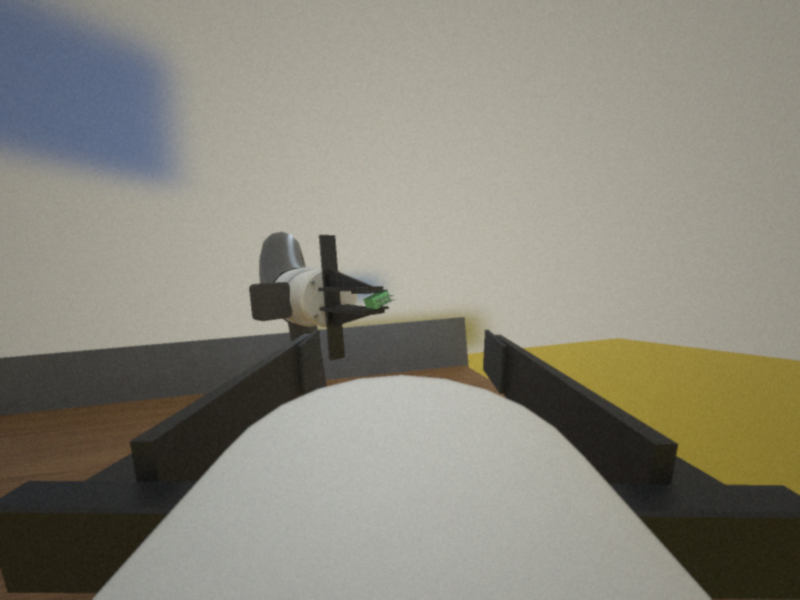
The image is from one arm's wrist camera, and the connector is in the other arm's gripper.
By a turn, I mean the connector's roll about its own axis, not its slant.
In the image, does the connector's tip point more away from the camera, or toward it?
Toward
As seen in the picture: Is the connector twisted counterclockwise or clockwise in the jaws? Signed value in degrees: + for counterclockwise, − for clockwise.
18
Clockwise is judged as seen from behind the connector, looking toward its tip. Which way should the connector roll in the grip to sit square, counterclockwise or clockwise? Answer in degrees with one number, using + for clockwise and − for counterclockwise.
-18
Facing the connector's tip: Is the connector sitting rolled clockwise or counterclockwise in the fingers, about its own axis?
Counterclockwise
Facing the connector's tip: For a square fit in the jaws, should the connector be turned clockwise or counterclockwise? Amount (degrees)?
Clockwise, 18°
